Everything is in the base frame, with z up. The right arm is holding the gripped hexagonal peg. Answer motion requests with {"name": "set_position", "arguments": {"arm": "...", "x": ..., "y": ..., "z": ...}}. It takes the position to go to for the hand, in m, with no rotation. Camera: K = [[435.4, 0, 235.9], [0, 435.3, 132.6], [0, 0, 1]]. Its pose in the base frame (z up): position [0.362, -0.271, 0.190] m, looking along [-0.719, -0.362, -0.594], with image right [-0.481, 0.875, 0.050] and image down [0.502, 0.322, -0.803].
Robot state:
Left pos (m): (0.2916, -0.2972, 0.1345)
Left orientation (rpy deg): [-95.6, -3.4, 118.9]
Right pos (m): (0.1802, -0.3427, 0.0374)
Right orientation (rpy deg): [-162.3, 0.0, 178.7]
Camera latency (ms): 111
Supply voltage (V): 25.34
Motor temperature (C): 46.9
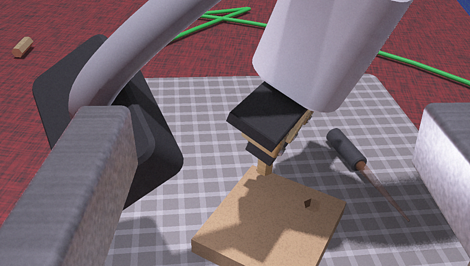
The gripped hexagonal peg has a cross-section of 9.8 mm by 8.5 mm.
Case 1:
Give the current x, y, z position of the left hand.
(0.2916, -0.2972, 0.1345)
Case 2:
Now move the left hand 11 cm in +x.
{"name": "set_position", "arguments": {"arm": "left", "x": 0.4016, "y": -0.2972, "z": 0.1345}}
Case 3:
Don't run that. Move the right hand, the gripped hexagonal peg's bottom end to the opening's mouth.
{"name": "set_position", "arguments": {"arm": "right", "x": 0.1822, "y": -0.3096, "z": 0.0280}}
